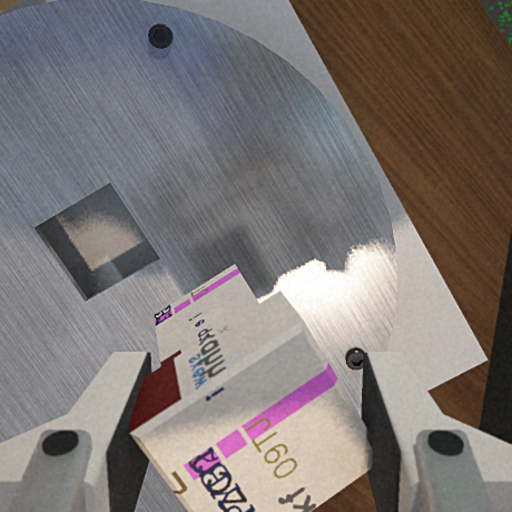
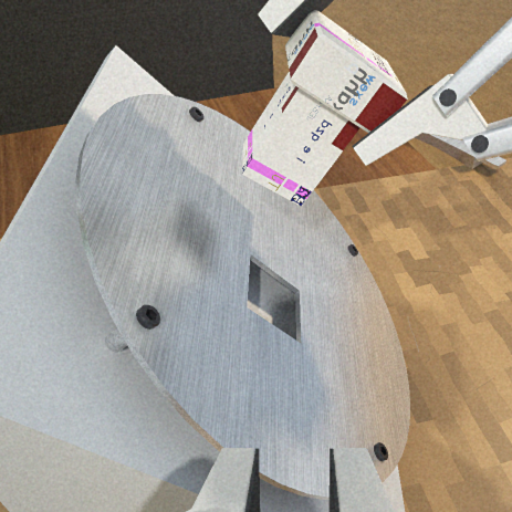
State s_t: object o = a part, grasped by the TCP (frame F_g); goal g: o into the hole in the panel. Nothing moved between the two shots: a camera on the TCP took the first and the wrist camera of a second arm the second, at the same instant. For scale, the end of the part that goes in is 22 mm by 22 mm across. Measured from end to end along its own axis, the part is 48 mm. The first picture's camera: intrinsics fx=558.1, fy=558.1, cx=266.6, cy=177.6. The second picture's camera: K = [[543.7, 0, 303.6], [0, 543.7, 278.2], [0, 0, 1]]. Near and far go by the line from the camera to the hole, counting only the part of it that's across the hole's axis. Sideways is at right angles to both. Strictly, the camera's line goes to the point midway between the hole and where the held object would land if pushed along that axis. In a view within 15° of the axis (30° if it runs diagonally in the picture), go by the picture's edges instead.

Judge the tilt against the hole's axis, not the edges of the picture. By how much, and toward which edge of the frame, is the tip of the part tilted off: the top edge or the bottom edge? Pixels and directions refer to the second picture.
14° toward the bottom edge

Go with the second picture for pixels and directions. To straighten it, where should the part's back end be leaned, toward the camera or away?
It should be leaned away from the camera.

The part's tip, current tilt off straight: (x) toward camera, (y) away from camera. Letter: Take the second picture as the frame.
y

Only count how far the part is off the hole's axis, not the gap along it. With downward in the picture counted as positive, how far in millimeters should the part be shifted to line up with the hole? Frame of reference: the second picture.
+33.7 mm

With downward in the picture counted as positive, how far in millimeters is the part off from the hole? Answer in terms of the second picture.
-33.7 mm

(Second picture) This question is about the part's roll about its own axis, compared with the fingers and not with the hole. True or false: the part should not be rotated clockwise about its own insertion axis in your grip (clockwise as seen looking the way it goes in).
False

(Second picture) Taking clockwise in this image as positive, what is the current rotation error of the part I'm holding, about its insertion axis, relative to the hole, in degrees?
+2°

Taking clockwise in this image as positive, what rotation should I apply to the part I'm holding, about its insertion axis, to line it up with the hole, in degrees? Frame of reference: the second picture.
-2°
